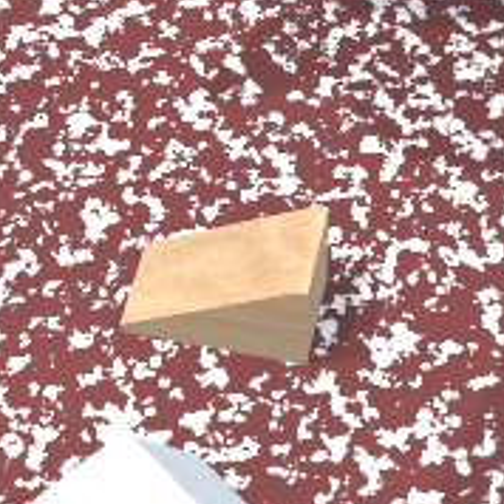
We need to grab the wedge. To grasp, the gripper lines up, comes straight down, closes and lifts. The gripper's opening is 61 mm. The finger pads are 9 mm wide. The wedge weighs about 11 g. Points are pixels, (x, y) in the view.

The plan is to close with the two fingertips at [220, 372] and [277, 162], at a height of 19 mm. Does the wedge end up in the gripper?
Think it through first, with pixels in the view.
Way in: clear.
The fingers overlap it by 5 mm from their tips.
Width at the pads: 23 mm
Once gripped, the pads press on it head-on.
Weight: about 11 g
Center of mass: [248, 285], 1 mm horizontally from the middle of where it's gripped
The pads can hold that.
Answer: Yes.
